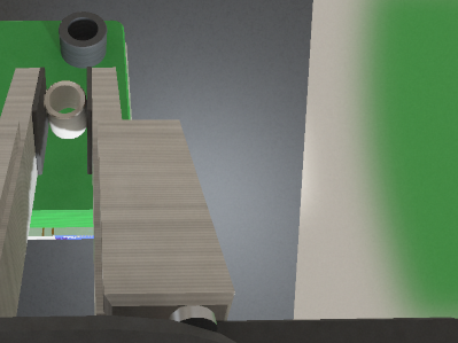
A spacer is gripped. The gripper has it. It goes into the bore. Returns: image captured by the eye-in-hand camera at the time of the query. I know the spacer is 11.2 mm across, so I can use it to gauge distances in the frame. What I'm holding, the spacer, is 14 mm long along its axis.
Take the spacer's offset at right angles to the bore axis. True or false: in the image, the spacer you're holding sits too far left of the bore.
True

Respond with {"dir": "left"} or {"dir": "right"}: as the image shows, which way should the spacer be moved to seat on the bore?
{"dir": "right"}

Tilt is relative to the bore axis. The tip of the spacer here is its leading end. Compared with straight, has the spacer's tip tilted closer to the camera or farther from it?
Farther from the camera.

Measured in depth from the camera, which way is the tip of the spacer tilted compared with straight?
Away from the camera

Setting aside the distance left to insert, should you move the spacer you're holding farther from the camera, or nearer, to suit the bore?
Farther

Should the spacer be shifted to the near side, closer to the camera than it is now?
No
